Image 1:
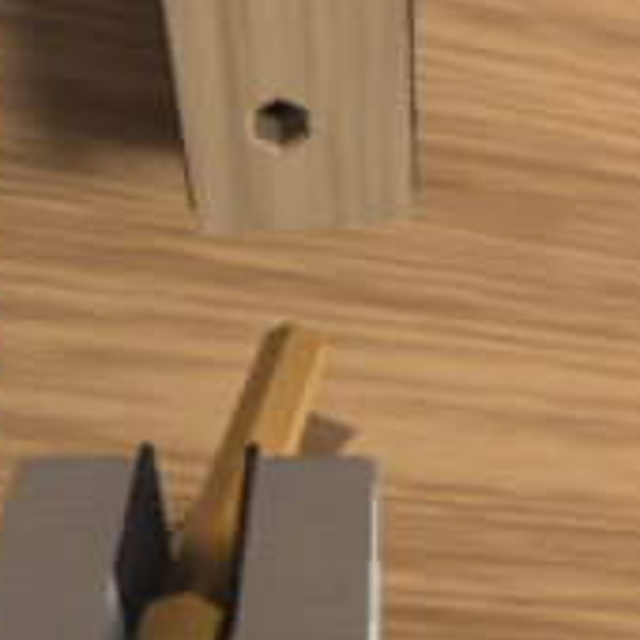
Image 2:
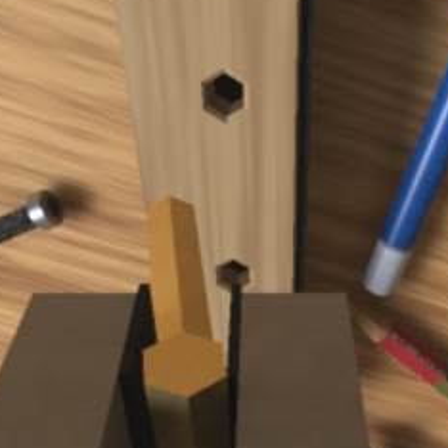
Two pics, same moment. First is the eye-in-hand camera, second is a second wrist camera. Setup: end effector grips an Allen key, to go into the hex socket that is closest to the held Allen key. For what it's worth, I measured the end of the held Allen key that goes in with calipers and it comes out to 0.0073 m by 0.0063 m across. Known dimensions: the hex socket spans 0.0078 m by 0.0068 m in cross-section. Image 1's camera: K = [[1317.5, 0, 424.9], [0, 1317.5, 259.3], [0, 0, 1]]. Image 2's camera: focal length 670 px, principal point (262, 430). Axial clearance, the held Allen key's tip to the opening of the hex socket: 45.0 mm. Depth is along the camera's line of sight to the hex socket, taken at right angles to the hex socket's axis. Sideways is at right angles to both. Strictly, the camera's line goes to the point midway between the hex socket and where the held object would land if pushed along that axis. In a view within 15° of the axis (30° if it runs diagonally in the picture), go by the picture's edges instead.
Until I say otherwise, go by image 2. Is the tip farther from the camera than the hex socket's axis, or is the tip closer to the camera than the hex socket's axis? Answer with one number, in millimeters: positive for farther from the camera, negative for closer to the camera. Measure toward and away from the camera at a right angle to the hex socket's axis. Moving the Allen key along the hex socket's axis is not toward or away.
0.6
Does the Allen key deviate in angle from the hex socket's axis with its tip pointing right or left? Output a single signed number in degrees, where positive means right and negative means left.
-16
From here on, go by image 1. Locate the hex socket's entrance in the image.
(278, 126)
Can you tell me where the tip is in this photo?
(296, 345)
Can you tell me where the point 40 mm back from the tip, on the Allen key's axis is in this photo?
(193, 626)
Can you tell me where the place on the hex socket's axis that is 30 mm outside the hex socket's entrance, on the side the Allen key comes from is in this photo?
(286, 263)
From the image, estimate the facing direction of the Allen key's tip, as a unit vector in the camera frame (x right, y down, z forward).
[0.14, -0.54, 0.83]
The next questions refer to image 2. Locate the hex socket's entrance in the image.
(225, 96)
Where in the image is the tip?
(171, 217)
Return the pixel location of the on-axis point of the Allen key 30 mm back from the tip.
(188, 375)
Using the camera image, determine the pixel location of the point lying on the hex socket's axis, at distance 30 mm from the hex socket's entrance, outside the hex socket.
(195, 167)
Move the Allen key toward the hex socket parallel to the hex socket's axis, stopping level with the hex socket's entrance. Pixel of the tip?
(222, 98)
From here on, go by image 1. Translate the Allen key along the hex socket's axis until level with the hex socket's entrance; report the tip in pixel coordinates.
(282, 123)
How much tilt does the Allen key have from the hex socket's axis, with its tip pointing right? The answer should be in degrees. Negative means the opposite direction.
15
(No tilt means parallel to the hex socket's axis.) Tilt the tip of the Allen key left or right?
Left
